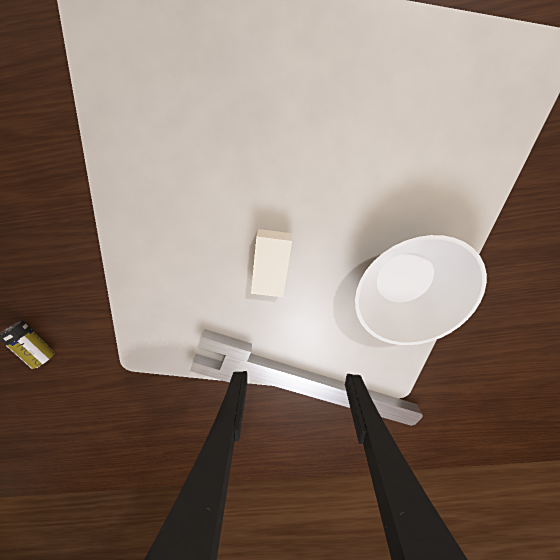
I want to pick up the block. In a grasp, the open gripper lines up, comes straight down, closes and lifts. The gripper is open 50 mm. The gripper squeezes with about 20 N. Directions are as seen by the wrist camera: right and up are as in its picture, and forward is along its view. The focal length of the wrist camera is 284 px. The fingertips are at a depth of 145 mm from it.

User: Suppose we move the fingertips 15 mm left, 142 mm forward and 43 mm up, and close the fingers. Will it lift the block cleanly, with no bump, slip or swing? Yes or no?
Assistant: Yes

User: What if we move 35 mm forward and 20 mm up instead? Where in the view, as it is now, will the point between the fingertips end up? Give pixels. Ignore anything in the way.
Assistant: (293, 326)

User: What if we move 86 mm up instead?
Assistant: (296, 209)

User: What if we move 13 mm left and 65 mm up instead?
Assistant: (272, 249)

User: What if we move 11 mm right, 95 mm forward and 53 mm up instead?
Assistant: (302, 276)

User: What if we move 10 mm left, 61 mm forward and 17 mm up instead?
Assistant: (277, 325)

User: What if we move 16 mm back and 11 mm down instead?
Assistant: (298, 415)

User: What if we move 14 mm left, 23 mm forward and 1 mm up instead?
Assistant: (271, 362)

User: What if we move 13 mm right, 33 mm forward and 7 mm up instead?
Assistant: (314, 348)
